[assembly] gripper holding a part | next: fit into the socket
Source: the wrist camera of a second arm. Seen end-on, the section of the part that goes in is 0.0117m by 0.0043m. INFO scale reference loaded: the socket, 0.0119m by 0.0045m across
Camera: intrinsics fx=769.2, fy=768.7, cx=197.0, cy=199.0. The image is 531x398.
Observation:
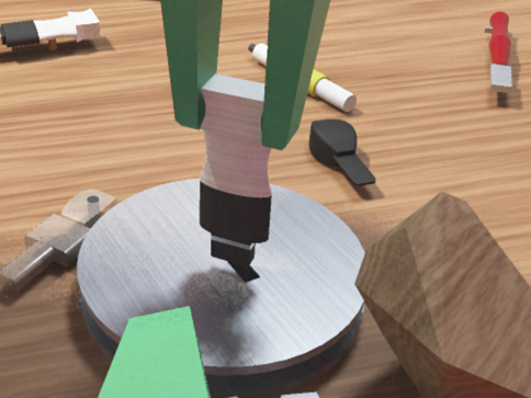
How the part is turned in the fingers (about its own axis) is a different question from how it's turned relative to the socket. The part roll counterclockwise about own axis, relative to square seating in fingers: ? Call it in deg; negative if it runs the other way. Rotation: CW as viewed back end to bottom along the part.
0
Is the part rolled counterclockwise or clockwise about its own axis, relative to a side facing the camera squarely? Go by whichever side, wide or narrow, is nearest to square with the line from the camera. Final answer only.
Clockwise
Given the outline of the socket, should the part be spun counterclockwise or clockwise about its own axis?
Clockwise
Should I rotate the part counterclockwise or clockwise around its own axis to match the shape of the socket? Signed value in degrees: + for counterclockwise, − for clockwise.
-38
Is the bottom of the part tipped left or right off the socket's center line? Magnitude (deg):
0 deg
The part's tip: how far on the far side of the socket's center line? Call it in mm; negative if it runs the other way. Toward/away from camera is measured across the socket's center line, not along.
-1.9
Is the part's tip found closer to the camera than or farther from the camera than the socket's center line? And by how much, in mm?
Closer, 1.9 mm
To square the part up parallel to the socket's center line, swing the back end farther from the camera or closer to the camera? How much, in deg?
0 deg
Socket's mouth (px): (241, 267)
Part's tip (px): (232, 257)
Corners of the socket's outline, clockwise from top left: (224, 257), (238, 253), (259, 276), (245, 281)
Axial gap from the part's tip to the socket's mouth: 4.8 mm
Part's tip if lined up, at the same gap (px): (242, 253)
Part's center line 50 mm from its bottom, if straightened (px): (239, 97)
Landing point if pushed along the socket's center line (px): (231, 270)
